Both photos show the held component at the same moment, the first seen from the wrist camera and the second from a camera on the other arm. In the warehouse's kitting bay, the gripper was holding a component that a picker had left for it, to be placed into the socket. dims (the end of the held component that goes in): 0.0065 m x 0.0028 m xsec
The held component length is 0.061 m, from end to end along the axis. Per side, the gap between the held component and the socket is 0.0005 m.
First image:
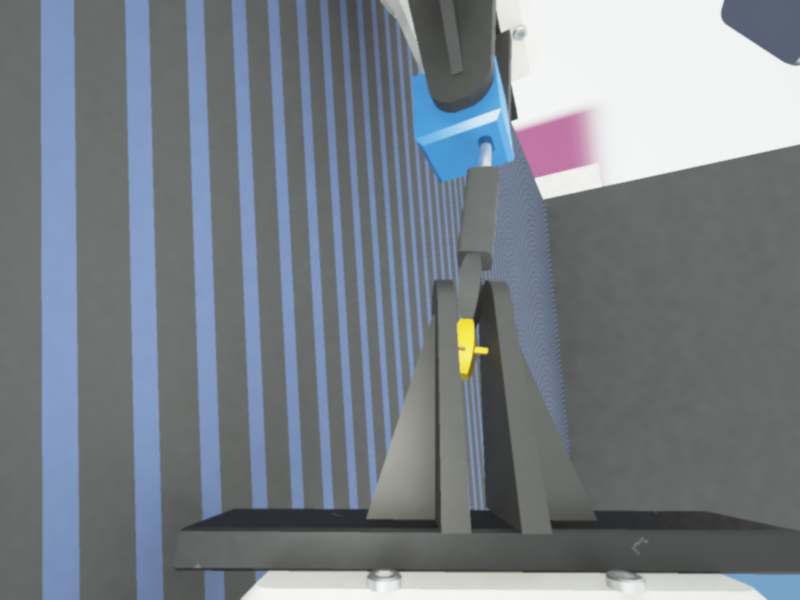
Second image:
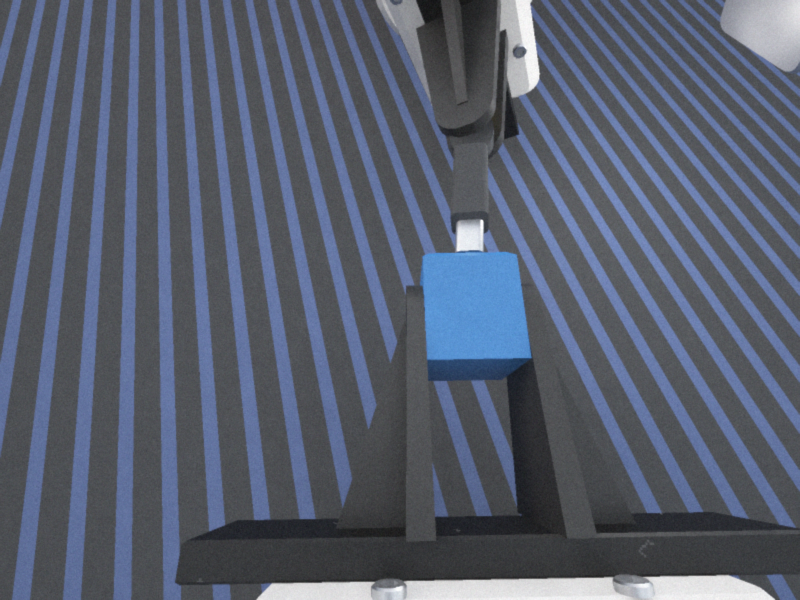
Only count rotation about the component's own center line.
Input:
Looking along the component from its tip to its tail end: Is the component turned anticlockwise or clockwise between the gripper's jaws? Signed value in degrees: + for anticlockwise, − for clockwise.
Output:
-13
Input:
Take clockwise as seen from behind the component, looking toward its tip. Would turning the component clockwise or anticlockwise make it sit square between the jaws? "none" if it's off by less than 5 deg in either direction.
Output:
clockwise
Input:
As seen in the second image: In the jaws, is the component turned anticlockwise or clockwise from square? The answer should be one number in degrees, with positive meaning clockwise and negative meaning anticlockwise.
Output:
13
